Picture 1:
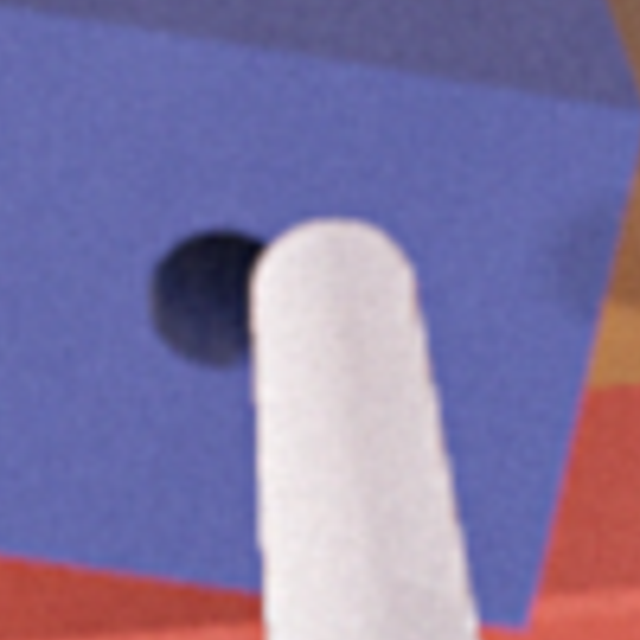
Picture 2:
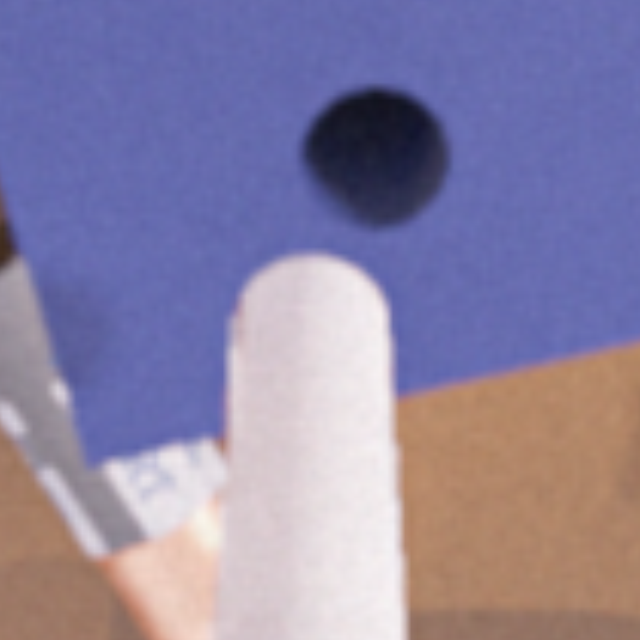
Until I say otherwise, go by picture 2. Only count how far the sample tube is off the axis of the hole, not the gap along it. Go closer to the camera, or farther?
Closer.
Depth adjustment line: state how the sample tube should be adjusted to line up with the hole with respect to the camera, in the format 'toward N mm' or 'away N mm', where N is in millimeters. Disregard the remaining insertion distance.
toward 7.7 mm
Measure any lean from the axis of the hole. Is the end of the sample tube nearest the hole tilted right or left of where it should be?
right
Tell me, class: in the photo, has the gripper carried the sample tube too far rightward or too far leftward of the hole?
It has carried it too far leftward.
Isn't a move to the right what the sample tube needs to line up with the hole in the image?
Yes
